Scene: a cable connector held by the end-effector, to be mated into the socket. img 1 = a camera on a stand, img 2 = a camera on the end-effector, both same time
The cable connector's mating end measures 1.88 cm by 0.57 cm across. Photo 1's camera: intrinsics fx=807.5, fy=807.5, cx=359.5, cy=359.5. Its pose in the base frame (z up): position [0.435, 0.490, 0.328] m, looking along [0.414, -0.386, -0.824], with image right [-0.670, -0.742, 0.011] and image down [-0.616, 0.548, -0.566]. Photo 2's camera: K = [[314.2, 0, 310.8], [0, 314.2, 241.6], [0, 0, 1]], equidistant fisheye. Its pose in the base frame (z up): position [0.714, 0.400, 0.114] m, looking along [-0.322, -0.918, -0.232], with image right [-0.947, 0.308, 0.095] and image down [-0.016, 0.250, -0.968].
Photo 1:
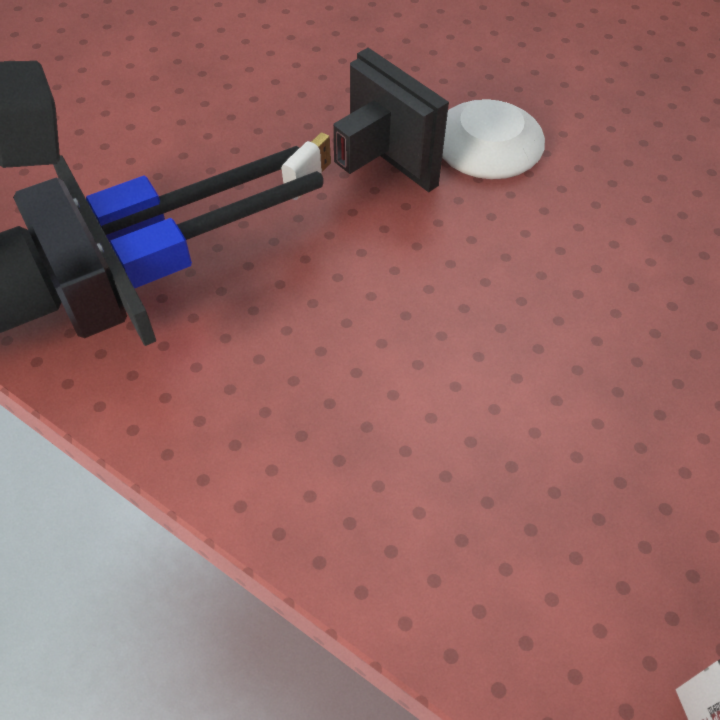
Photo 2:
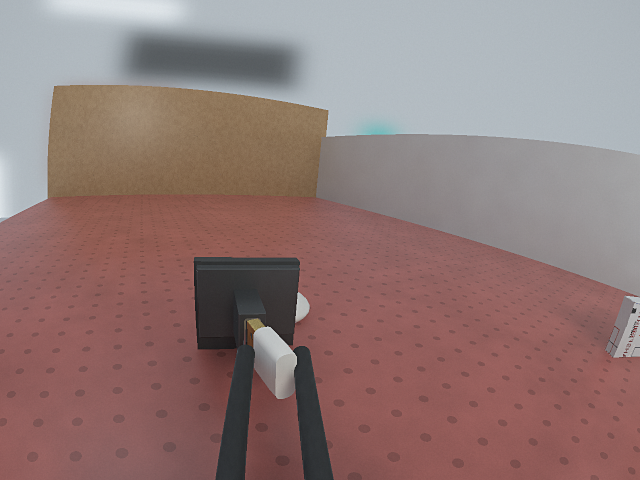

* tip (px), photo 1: [326, 147]
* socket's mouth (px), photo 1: [341, 149]
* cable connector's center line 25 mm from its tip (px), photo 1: [298, 174]
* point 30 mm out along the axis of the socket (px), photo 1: [298, 175]
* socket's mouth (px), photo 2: [252, 337]
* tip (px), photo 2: [253, 336]
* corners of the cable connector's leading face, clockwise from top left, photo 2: [246, 320], [258, 318], [258, 352], [247, 354]
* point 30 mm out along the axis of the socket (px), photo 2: [262, 374]
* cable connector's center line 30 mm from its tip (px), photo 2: [283, 374]
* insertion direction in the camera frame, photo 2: [-0.31, -0.25, 0.92]
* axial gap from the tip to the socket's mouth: 9.6 mm
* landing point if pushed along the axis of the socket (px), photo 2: [250, 326]
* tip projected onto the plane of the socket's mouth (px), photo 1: [339, 139]
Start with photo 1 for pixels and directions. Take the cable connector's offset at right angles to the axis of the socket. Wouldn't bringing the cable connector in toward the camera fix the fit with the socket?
No
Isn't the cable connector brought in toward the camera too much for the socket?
Yes
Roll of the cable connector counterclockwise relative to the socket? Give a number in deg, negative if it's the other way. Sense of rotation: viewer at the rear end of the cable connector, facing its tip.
2
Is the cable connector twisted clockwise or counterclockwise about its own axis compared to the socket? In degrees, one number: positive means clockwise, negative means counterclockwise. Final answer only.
-2
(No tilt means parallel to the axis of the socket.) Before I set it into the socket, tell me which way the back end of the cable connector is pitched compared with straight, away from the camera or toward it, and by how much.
Toward the camera by 9°
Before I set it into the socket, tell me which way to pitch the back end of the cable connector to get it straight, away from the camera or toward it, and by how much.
Away from the camera by 9°
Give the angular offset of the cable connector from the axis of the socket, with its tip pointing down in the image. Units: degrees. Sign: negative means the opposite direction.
-10
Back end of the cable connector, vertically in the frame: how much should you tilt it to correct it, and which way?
10°, up
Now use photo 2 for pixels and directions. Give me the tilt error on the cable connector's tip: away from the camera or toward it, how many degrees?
Toward the camera, 3°
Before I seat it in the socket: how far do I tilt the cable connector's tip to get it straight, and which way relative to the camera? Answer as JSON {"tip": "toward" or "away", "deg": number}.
{"tip": "away", "deg": 3}
